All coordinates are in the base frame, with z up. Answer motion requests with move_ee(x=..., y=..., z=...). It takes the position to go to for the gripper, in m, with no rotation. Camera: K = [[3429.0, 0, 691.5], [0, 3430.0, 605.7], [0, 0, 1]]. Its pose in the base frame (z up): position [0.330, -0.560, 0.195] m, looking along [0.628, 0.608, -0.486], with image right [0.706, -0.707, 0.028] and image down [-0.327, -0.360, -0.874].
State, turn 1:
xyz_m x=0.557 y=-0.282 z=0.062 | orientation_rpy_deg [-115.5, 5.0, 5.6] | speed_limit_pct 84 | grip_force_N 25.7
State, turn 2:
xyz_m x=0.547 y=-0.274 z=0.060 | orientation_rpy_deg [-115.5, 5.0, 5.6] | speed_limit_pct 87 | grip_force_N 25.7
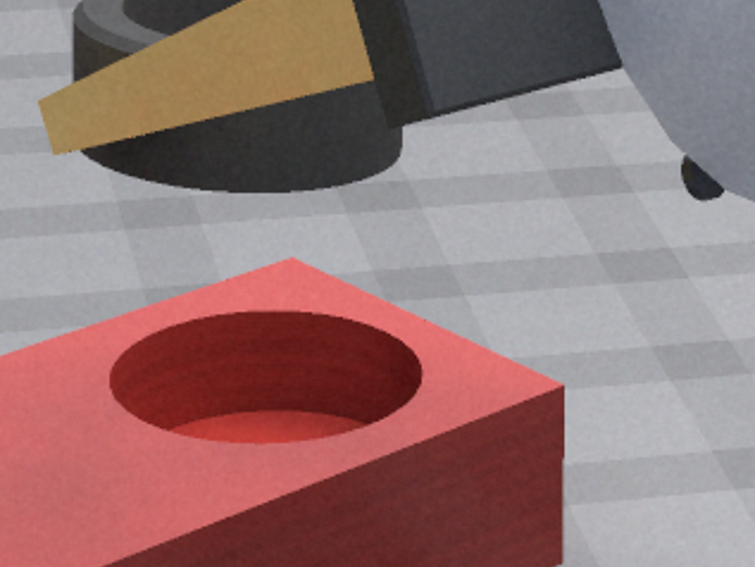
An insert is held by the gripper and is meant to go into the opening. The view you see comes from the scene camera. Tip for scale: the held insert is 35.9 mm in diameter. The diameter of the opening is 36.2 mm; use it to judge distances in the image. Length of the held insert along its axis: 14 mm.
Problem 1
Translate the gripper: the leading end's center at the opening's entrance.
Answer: move_ee(x=0.553, y=-0.270, z=0.028)
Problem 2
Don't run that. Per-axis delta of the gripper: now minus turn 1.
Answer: x=-0.010 y=0.008 z=-0.002
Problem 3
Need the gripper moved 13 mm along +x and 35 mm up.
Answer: move_ee(x=0.560, y=-0.274, z=0.095)
